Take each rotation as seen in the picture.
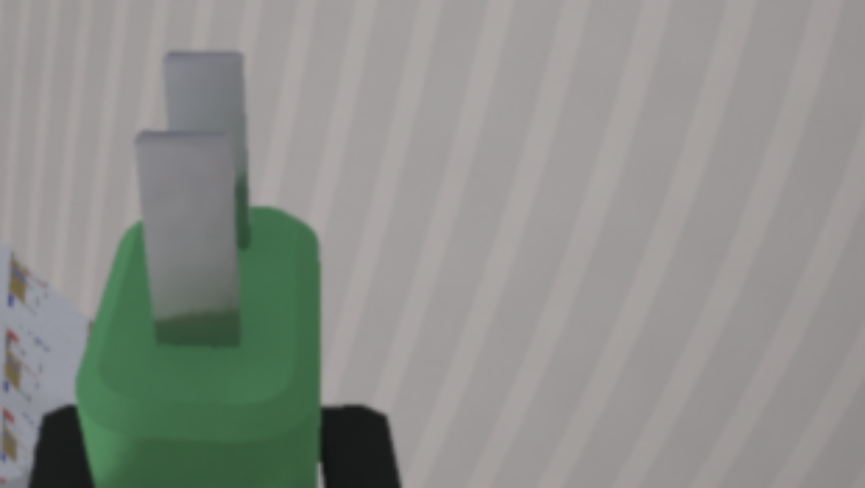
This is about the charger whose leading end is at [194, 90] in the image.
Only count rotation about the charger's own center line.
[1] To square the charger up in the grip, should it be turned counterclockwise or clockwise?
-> counterclockwise
